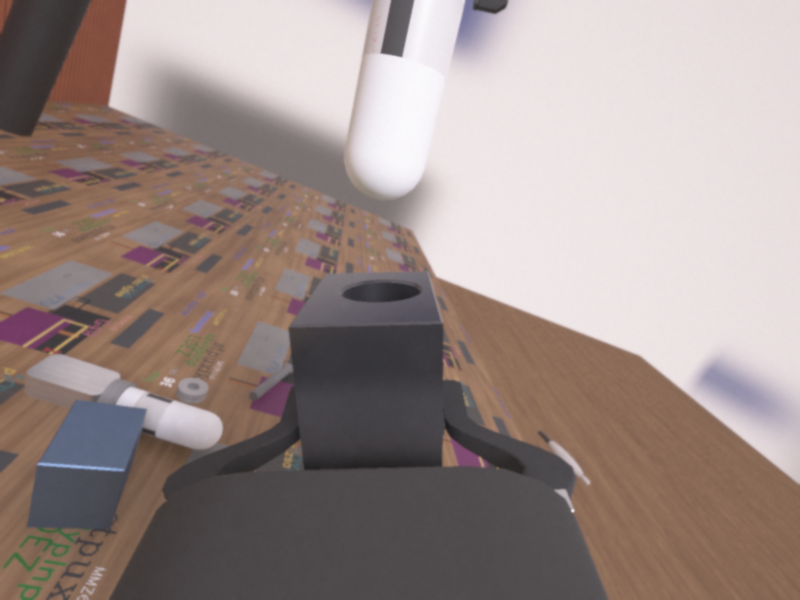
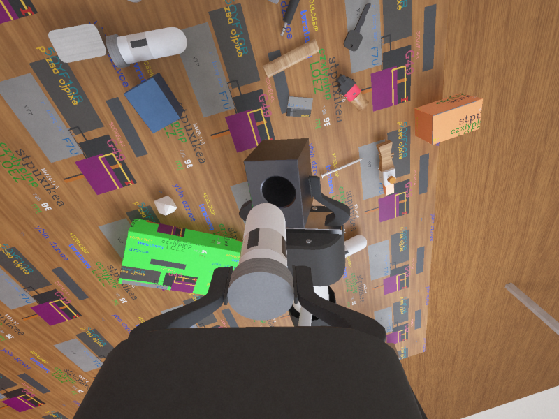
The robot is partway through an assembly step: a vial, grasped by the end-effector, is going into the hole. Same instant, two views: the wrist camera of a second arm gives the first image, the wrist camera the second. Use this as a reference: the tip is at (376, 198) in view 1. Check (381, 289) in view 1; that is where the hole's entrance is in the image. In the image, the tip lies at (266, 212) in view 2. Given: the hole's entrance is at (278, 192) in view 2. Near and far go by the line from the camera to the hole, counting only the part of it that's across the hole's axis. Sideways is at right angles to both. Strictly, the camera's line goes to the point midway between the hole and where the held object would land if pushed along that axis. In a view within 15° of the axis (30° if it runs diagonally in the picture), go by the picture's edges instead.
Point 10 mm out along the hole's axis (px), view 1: (380, 260)
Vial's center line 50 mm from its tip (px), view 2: (263, 261)
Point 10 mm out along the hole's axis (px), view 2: (274, 199)
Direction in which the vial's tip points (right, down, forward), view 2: [-0.01, -0.49, 0.87]
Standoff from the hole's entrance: 29.4 mm
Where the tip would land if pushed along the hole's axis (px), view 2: (277, 192)
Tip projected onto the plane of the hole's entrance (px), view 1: (380, 289)
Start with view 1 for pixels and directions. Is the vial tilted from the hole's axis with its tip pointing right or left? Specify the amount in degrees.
Left, 15 degrees
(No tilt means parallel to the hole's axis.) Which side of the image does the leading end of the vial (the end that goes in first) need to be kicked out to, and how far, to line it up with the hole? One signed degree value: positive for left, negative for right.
-15°
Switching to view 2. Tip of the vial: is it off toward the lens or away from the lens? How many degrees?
Away from the lens, 8°
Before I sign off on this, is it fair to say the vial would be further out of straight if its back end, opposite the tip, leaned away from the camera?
No
